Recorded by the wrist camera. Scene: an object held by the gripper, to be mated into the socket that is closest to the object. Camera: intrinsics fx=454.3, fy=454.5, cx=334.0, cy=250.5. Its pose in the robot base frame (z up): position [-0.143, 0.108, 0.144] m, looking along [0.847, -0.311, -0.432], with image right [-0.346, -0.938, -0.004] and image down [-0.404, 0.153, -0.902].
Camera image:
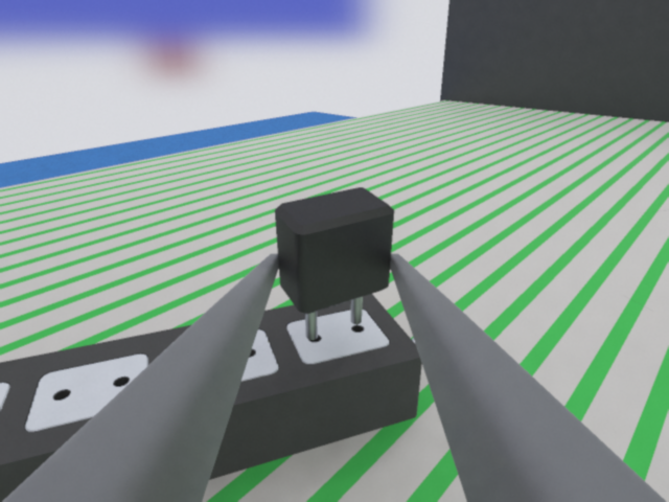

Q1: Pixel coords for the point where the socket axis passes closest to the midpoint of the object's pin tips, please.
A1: x=336, y=311
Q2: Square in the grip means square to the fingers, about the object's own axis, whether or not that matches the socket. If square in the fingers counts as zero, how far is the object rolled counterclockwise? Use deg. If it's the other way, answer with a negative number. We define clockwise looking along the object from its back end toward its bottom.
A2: 27.4
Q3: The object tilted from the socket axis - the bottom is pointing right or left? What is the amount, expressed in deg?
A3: 0.2° left
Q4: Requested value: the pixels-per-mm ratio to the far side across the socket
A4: 1.4
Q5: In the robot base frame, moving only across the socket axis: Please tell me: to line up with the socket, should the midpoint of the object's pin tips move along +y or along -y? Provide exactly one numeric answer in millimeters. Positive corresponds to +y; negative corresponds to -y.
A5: -5.0
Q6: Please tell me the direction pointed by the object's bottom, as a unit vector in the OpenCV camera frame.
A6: [0.00, 0.86, 0.51]
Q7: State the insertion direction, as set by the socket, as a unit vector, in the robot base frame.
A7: [0.00, 0.00, -1.00]
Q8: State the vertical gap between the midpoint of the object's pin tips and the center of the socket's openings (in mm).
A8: 10.7
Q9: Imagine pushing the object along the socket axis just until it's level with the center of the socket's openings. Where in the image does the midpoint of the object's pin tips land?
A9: x=334, y=351
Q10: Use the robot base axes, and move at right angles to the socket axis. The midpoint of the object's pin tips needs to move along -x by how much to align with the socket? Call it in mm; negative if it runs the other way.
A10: -11.1
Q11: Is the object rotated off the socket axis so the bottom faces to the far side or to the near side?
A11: Far side
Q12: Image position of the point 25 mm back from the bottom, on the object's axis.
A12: x=334, y=274
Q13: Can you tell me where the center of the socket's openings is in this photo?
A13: x=336, y=333
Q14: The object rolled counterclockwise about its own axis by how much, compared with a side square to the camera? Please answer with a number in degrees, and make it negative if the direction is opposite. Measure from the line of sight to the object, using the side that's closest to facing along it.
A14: 27.4
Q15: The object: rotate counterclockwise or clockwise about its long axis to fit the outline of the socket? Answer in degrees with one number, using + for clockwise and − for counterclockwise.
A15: 7.2
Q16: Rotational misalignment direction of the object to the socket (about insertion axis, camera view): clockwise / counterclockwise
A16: counterclockwise
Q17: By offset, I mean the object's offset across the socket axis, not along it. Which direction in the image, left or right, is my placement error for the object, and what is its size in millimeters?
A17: Left, 0.9 mm
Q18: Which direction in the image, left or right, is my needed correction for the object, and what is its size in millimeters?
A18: Right, 0.9 mm
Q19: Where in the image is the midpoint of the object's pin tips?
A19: x=334, y=329
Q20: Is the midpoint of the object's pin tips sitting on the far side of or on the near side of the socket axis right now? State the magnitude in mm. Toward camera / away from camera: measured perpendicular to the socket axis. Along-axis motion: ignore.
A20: 12.1 mm to the near side
